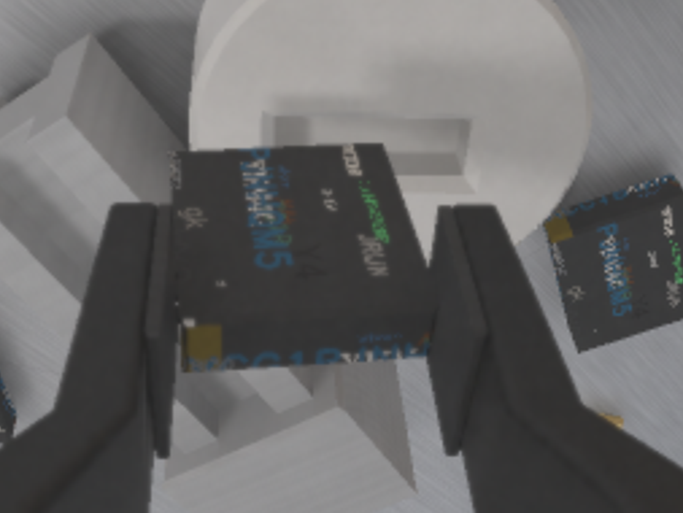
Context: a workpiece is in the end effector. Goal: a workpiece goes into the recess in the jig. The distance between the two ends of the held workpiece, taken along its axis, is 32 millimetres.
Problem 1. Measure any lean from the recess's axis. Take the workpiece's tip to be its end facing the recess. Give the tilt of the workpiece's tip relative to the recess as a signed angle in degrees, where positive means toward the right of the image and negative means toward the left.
-5°

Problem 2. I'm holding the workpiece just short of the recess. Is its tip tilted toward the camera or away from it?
Toward the camera.

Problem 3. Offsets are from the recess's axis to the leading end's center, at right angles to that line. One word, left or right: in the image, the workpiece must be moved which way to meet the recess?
right

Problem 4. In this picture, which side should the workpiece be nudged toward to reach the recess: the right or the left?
It should be nudged toward the right.

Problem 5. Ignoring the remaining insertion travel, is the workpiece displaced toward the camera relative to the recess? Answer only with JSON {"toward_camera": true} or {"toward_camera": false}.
{"toward_camera": true}
